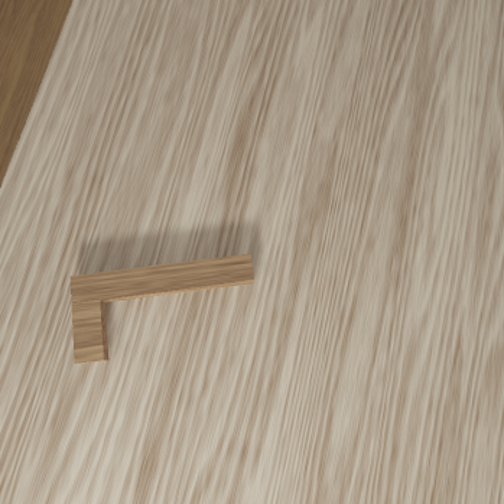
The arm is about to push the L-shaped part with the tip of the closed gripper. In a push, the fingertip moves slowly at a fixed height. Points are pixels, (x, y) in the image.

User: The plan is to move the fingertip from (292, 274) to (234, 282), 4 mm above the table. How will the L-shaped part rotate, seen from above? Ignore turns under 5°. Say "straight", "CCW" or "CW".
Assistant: straight
